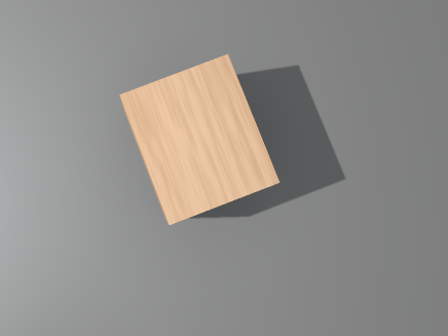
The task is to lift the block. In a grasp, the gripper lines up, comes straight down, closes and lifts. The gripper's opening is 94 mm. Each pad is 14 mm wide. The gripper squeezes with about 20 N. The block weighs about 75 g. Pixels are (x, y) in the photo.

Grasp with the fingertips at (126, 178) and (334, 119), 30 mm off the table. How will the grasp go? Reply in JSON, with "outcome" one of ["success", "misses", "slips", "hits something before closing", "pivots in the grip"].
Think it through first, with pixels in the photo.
Way in: clear.
The fingers overlap it by 18 mm from their tips.
Width at the pads: 48 mm
Once gripped, the pads press on it about 5° from head-on.
Weight: about 75 g
Center of mass: (194, 143), 7 mm horizontally from the middle of where it's gripped
The pads can hold that.
Answer: {"outcome": "success"}
